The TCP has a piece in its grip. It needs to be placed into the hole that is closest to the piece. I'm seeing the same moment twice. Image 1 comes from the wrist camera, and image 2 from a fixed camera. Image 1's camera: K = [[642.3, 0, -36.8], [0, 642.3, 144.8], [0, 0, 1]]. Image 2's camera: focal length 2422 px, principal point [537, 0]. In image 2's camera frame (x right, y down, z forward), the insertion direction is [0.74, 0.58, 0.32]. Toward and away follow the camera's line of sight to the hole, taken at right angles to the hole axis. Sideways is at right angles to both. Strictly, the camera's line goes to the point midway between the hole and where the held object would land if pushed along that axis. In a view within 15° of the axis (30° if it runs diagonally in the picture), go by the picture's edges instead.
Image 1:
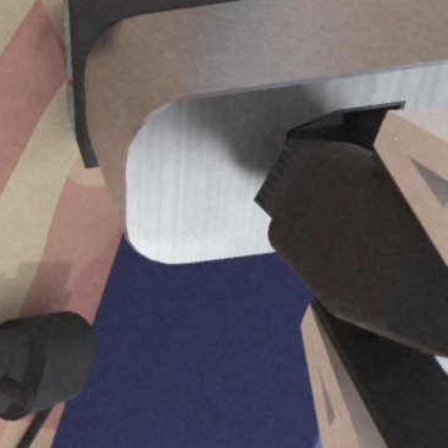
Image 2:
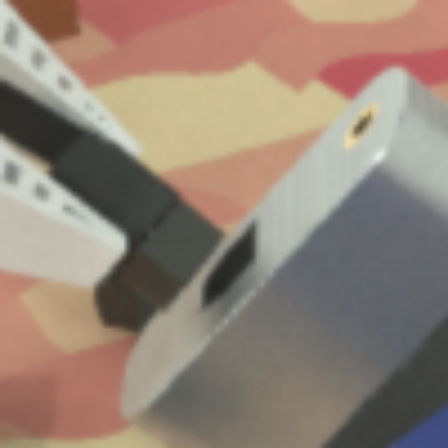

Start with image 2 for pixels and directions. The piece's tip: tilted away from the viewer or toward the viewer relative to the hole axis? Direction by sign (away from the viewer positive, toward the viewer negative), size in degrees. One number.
-18
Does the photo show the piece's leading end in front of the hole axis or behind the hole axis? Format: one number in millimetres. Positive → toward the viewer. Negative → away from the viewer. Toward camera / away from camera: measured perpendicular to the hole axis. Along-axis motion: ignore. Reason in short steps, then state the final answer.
Image 2: tip at [192, 278], hole at [229, 267]
Image 1: tip at [315, 188], hole at [337, 155]
Let g be the gap along the axis, d the offset away from image 2's camera, and s the offset downward in image 2
s ≈ 5.6 mm
In image 2 it looks 4.6 mm out along the axis: 0.96 g + 0.29 d = 4.6
In image 1 it looks 2.0 mm out along the axis: 0.71 g - 0.68 d - 0.17 s = 2.0
Solving: g = 4.6 mm, d = 0.5 mm
So: -0.5
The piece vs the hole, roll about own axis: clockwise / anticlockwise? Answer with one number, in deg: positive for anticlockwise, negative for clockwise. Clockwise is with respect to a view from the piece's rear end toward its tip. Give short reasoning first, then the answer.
Across its tip, its midline runs from [171, 303] to [213, 253]
Matched to the hole, that would run from [180, 290] to [203, 265]
So it's rolled about 30° clockwise
So: -30
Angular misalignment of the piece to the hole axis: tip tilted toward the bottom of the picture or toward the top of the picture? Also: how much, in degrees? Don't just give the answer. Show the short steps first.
Tip at [192, 278]
30 mm back along its center line: [69, 179]
If it were straight, that would be at [65, 189]
The difference has a component of 11.0 px toward the top of the picture
At about 5.4 px/mm, that's 11.0 / 5.4 = 2.0 mm
Its rear end leans asin(2.0 / 30) = 4° that way, so its tip points toward the bottom of the picture
So: 4° down
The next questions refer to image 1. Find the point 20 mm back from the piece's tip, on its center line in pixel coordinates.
[389, 243]
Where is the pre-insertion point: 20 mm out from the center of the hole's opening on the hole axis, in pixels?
[418, 242]
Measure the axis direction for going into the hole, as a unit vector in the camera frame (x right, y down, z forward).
[-0.03, -0.54, 0.84]
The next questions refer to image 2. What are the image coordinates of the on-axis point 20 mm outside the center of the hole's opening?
[146, 209]
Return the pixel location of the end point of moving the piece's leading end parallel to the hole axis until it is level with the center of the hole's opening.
[211, 291]
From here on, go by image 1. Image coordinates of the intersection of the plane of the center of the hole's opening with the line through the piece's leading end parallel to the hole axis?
[300, 170]
